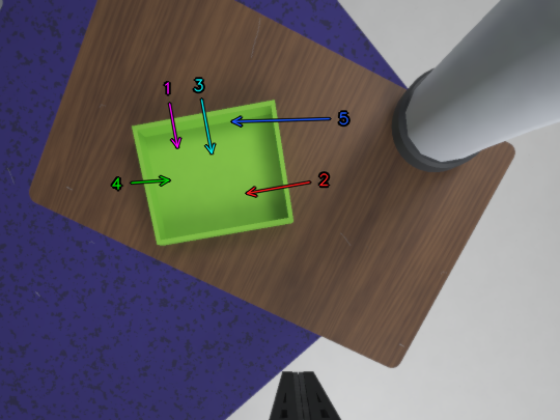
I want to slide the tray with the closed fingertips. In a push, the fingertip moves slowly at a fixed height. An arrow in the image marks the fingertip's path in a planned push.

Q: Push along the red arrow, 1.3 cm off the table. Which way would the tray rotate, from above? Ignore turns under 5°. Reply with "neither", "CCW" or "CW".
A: CW
